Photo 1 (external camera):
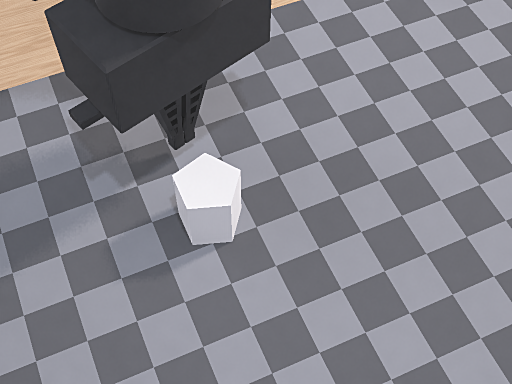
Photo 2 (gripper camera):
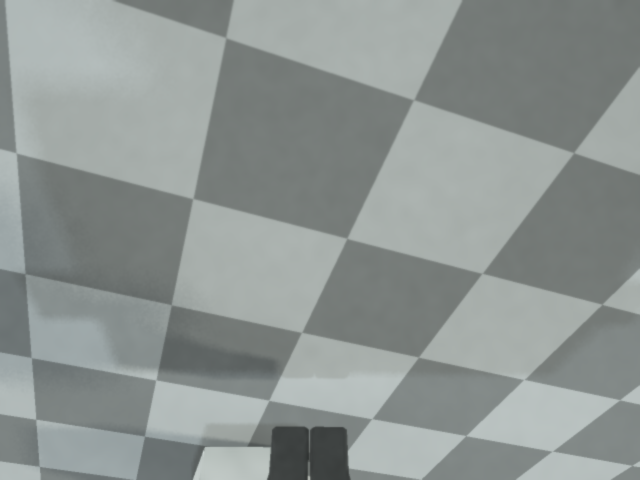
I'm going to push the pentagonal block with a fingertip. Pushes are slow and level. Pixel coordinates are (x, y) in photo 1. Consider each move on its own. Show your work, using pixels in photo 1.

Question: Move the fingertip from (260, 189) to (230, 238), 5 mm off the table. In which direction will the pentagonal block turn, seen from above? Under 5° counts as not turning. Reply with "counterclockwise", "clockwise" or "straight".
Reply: Center of mass: (209, 201)
Looking along the push, its line passes 19 mm left of the center of mass.
Pushing on the left turns it clockwise.
Answer: clockwise

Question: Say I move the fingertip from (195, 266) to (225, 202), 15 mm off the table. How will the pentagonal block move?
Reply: Center of mass: (209, 201)
Looking along the push, its line passes 8 mm right of the center of mass.
Pushing on the right turns it counterclockwise.
Answer: It slides, and turns counterclockwise by about 55° (seen from above).
